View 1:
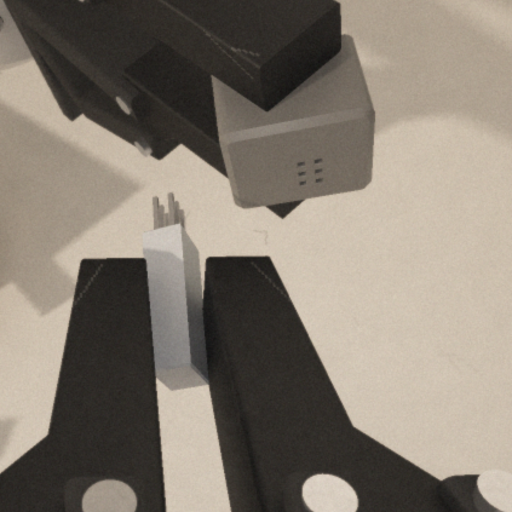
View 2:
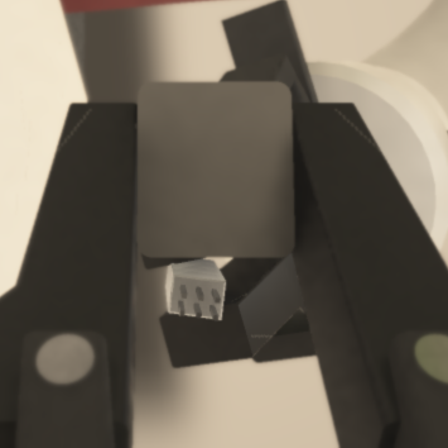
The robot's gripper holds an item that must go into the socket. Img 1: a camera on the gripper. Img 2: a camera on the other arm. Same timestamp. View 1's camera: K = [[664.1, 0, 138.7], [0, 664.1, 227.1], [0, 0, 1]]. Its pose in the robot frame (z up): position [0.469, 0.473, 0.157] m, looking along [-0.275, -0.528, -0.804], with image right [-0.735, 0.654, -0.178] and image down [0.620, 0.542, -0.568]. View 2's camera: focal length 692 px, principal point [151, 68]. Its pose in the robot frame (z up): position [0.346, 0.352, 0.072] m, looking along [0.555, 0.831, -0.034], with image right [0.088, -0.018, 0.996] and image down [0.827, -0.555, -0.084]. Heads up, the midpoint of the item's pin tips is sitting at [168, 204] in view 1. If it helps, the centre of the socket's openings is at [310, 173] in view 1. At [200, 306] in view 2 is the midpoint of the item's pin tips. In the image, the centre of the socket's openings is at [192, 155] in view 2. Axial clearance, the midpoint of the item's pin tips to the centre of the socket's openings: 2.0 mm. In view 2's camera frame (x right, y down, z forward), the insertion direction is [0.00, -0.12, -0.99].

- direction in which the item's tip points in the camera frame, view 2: [0.00, -0.12, -0.99]
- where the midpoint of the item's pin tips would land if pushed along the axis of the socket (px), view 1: [168, 194]
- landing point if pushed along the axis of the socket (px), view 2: [201, 309]
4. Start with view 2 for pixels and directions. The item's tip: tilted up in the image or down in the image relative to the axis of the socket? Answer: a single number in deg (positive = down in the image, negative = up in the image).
0.0
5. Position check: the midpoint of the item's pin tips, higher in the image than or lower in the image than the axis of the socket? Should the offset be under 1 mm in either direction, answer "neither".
lower
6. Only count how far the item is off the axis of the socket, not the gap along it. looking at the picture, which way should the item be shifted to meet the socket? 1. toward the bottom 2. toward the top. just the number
2
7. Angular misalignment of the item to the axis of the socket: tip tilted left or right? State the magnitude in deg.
0.0°
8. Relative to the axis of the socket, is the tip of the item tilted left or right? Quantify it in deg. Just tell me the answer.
0.0°
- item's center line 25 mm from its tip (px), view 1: [178, 351]
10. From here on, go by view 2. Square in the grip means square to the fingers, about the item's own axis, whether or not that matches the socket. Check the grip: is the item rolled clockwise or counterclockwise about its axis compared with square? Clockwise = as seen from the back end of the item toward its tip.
counterclockwise
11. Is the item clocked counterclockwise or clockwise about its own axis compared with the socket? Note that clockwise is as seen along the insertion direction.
counterclockwise
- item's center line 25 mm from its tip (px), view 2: [190, 276]
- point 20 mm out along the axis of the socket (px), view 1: [335, 286]
